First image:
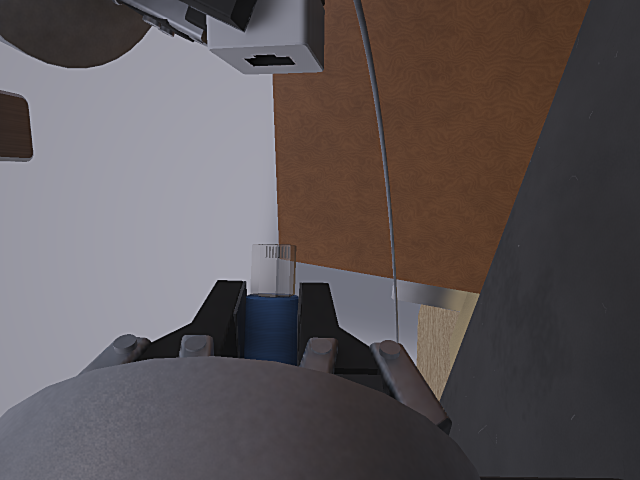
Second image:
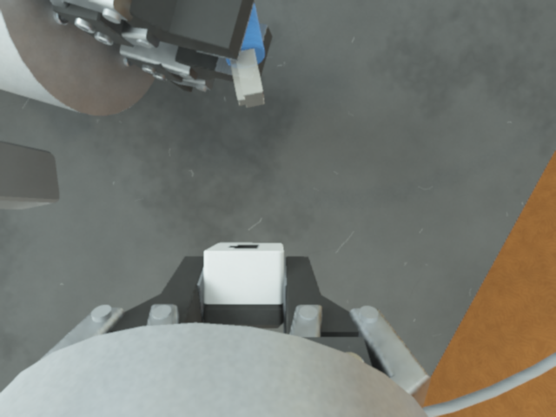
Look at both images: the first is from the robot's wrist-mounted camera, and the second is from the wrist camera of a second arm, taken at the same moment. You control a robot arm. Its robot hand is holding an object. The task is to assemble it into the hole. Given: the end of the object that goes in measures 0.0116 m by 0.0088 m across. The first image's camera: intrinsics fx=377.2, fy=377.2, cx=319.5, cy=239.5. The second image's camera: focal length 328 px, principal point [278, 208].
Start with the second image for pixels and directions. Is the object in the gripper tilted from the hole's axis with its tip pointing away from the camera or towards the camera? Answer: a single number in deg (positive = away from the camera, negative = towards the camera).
-3

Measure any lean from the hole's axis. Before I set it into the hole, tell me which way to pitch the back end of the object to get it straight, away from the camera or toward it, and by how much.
Toward the camera by 3°

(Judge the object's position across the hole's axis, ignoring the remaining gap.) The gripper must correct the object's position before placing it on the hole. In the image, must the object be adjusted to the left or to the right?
To the left

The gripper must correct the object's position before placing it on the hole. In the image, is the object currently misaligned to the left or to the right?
To the right

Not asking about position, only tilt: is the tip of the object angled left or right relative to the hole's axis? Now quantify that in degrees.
right, 12°

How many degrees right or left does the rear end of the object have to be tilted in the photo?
12° right.

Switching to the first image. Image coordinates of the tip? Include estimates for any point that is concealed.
[274, 244]

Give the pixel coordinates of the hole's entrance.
[270, 61]

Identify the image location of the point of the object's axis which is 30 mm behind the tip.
[271, 346]

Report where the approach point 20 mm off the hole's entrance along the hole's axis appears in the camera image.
[270, 138]

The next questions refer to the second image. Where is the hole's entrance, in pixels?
[247, 246]

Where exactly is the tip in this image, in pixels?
[254, 100]

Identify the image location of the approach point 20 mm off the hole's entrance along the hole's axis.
[247, 188]

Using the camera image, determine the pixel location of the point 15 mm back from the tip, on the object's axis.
[245, 58]

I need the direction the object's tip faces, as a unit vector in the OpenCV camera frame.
[0.20, 0.98, -0.03]

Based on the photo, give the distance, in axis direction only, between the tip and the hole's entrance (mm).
50 mm

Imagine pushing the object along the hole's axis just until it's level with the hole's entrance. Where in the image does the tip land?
[253, 246]

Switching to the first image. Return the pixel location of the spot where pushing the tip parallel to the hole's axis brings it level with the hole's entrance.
[273, 64]

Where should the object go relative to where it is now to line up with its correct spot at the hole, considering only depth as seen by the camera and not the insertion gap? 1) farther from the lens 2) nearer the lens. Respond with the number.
2

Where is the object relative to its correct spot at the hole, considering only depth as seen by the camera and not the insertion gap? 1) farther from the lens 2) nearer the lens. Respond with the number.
1

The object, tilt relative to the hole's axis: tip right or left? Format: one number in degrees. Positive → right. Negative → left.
2

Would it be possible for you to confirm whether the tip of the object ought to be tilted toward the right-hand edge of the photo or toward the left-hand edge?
It ought to be tilted toward the left-hand edge.
